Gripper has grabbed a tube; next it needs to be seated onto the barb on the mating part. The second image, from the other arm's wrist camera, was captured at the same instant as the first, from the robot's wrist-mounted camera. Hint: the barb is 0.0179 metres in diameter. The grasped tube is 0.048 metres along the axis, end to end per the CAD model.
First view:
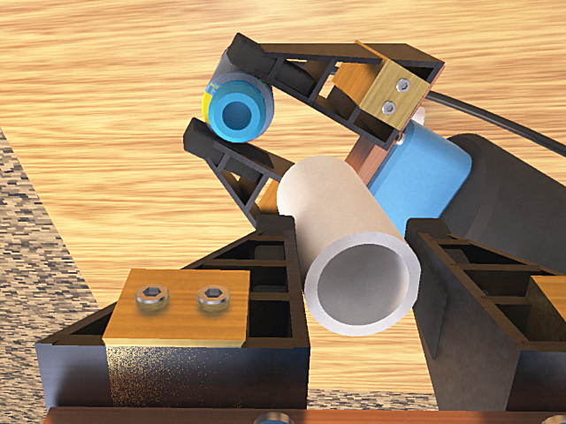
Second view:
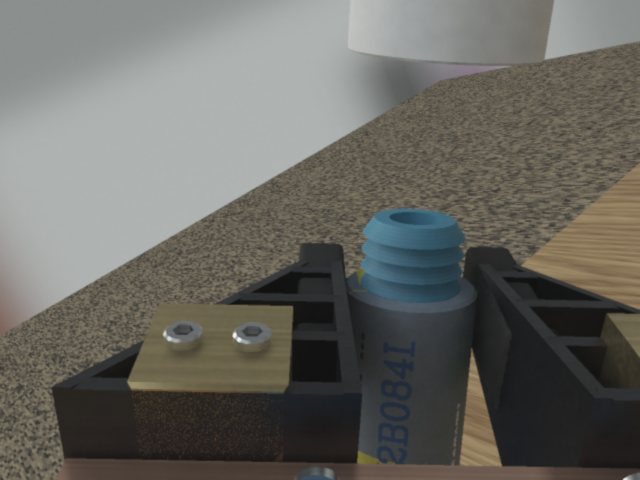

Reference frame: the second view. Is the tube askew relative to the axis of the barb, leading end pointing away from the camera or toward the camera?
Away

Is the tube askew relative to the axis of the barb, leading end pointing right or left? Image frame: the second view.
Left

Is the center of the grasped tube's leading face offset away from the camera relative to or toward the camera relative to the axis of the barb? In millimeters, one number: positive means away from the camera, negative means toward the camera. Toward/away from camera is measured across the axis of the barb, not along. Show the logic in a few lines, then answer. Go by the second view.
The second view: leading end at (443, 54), barb at (414, 218)
The first view: leading end at (319, 196), barb at (236, 116)
Let g be the gap along the axis, d the offset away from the second view's camera, and s the offset to the right in the second view
s ≈ 2.3 mm
In the second view it looks 20.1 mm out along the axis: 0.97 g + 0.25 d = 20.1
In the first view it looks 25.4 mm across the axis (right is positive): -0.87 d + 0.49 s = 25.4
Solving: g = 27.9 mm, d = -27.9 mm
Answer: -27.9

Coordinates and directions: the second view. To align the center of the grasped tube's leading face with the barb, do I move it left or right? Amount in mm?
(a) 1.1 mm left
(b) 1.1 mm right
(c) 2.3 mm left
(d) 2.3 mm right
c
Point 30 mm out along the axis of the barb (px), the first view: (232, 140)
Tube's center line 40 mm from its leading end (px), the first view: (353, 265)
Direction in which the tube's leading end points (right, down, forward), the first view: [-0.12, -0.39, 0.91]
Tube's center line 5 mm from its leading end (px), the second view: (448, 10)
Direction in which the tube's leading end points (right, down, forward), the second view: [-0.05, 0.93, 0.36]
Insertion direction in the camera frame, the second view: [-0.03, 0.96, 0.28]
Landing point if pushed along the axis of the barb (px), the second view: (426, 270)
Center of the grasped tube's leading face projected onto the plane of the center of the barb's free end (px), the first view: (310, 166)
